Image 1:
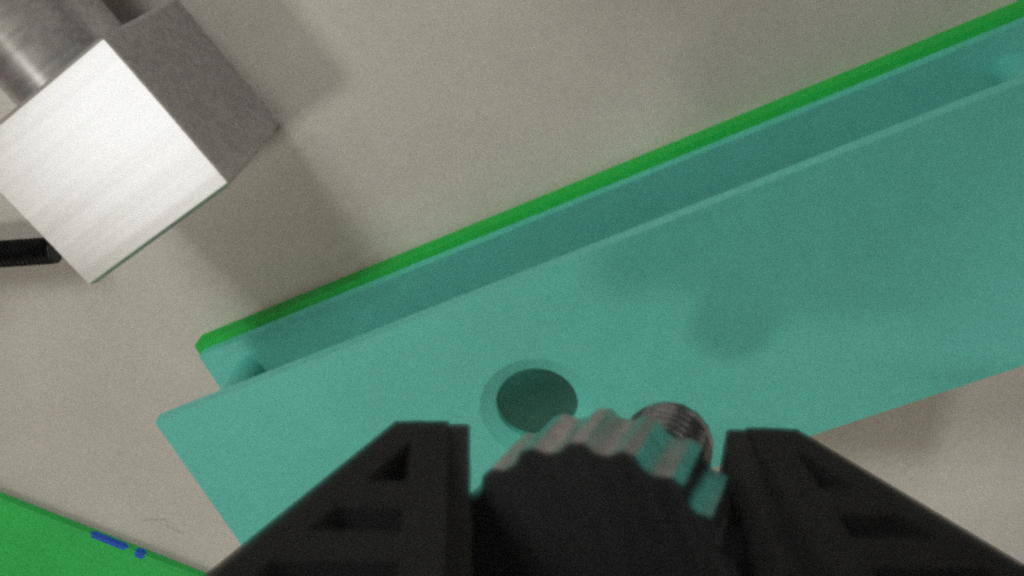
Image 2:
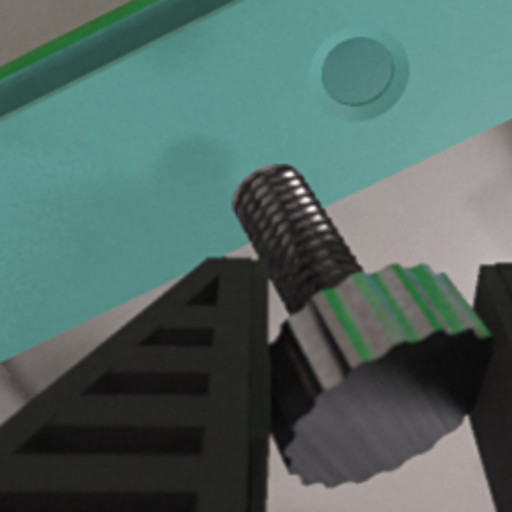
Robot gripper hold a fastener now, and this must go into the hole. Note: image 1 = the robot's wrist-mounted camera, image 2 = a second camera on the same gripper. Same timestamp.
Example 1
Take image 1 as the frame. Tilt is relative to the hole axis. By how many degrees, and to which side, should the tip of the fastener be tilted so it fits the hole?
15° to the left
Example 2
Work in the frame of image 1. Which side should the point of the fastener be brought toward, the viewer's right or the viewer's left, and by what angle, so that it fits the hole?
The viewer's left, 15°
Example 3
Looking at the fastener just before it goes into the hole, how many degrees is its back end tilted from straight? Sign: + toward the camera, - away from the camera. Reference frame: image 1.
+14°
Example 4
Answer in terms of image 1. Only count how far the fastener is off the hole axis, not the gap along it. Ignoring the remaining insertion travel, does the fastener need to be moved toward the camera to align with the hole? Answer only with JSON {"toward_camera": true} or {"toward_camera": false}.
{"toward_camera": false}
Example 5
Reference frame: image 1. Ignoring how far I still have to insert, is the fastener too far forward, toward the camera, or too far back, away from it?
It's too far forward.
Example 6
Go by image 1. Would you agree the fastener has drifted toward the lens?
Yes
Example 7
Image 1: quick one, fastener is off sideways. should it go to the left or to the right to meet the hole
to the left
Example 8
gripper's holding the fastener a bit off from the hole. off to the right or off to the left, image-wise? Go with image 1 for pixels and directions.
to the right
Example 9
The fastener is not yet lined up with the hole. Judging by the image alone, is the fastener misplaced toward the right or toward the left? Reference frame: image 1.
Toward the right
